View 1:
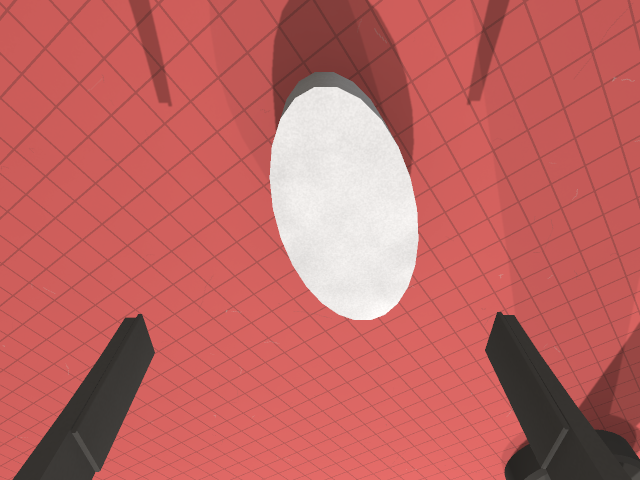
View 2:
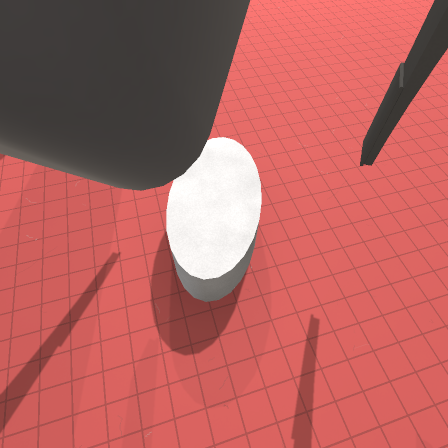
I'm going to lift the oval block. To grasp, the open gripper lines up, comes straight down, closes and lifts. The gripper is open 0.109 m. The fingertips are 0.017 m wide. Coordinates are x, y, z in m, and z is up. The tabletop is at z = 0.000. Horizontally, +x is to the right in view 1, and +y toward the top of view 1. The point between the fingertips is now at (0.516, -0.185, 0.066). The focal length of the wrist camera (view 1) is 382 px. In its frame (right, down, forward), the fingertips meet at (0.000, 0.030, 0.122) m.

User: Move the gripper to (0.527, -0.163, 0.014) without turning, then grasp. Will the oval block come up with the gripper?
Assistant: Yes.

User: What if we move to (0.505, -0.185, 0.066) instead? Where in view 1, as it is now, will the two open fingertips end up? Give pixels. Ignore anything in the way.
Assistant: (114, 333) and (455, 331)

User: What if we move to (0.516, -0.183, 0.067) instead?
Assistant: (145, 329) and (493, 327)

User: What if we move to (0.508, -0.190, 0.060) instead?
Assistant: (132, 333) and (454, 331)

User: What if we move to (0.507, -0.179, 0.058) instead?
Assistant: (124, 300) and (456, 298)

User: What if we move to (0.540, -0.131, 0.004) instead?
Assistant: (238, 110) and (525, 109)

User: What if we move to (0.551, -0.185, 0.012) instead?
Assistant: (273, 242) and (521, 241)
